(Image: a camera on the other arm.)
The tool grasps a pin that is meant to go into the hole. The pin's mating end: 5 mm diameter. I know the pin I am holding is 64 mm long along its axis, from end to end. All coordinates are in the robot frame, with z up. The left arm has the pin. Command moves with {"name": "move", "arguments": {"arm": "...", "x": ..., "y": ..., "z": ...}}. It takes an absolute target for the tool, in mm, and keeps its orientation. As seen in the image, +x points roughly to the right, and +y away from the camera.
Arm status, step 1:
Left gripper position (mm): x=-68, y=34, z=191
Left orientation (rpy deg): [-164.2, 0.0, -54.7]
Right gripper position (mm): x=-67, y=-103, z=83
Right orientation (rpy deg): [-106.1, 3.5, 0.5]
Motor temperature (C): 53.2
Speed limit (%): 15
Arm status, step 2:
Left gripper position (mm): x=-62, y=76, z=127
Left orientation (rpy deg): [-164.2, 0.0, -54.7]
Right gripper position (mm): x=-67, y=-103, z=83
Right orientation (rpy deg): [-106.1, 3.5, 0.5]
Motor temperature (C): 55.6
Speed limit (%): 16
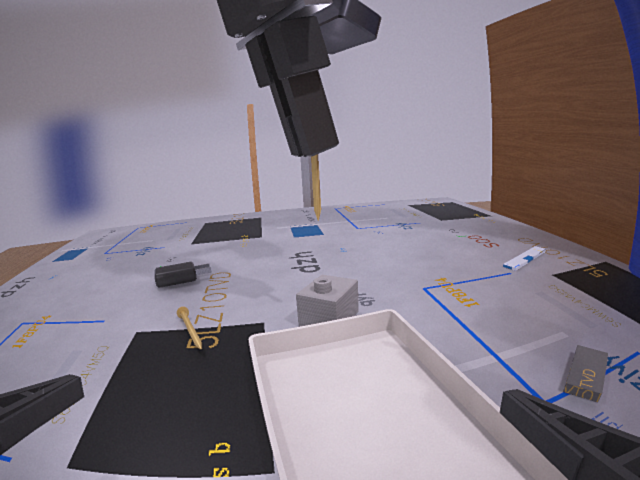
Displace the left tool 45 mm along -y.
{"name": "move", "arguments": {"arm": "left", "x": -62, "y": 31, "z": 127}}
